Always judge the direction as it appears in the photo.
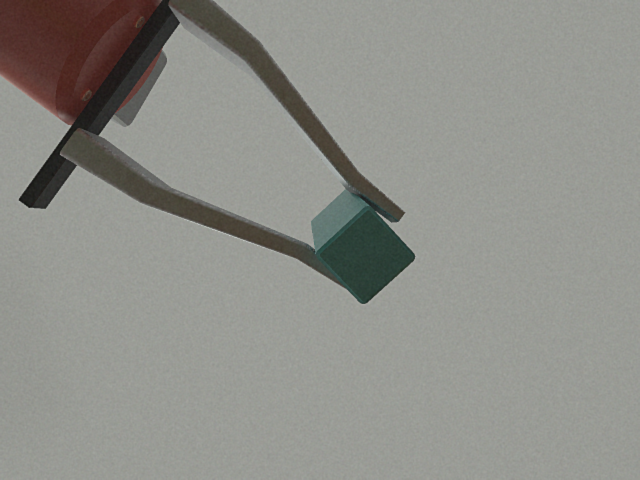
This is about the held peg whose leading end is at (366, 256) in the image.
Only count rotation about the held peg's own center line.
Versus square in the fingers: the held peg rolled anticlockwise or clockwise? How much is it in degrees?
clockwise, 10.5 degrees

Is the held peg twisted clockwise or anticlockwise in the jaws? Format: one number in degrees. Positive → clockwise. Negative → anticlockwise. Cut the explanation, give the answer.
10.5
